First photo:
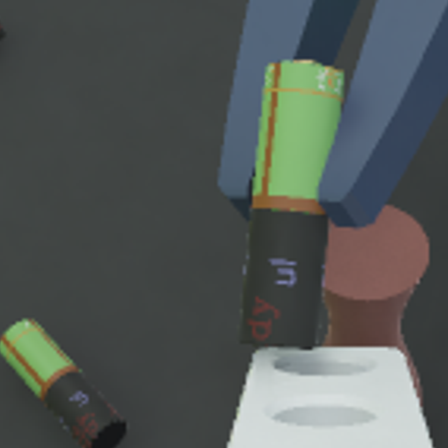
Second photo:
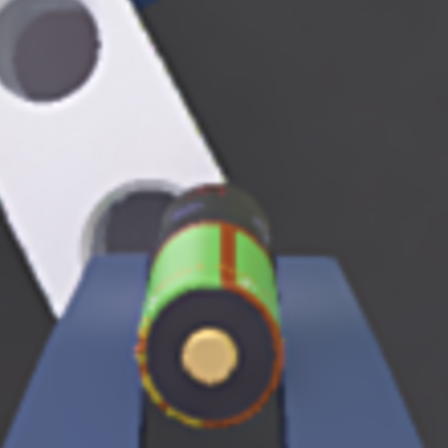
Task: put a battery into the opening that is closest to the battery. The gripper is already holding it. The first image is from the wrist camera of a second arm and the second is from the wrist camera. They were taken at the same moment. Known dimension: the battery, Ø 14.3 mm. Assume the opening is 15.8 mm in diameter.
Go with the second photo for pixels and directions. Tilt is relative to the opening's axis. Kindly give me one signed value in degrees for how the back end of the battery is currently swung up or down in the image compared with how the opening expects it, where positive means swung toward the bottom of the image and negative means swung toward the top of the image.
+10°
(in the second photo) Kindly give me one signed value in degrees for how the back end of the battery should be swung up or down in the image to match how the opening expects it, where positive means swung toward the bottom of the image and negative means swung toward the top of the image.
-10°
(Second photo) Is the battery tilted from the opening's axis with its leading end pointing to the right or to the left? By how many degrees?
1 deg right
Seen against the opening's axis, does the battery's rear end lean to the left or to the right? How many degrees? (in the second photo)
1 deg left
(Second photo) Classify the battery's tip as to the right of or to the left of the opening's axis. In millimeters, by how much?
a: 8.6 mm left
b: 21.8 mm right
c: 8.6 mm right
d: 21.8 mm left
c
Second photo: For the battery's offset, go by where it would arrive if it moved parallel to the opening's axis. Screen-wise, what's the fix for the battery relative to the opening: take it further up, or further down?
Take it further down on the screen.
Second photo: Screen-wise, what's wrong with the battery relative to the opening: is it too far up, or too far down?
It's too far up on the screen.
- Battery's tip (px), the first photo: (277, 345)
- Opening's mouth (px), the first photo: (324, 363)
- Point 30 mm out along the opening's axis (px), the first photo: (324, 192)
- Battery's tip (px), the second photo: (214, 237)
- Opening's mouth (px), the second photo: (149, 250)
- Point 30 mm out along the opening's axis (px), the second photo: (139, 264)
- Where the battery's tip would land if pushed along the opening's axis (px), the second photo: (214, 236)
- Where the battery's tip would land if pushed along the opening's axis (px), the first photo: (277, 360)
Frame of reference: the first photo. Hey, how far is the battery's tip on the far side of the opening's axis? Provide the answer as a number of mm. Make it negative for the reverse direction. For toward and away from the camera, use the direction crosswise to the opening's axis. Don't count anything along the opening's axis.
2.7
